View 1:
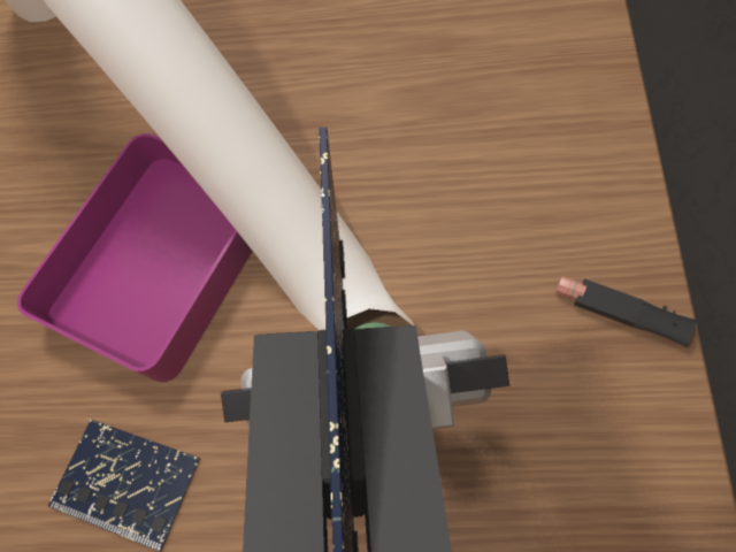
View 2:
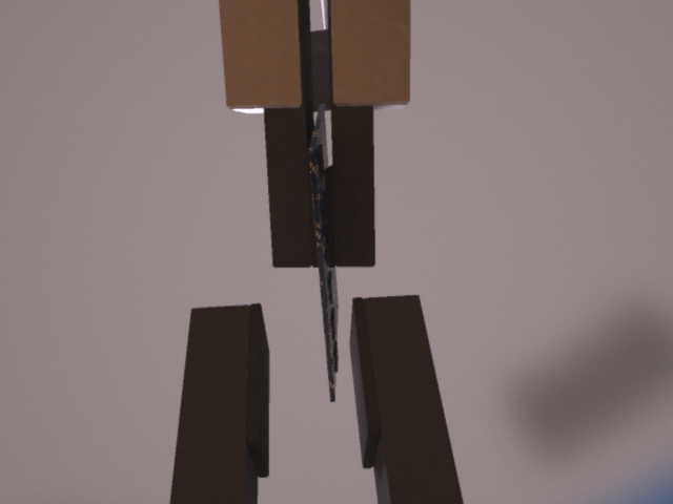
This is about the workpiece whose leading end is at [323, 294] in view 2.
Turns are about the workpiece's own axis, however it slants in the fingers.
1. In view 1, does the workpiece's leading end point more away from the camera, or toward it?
Away

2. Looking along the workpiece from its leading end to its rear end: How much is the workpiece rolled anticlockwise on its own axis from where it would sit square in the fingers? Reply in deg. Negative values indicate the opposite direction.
0.7
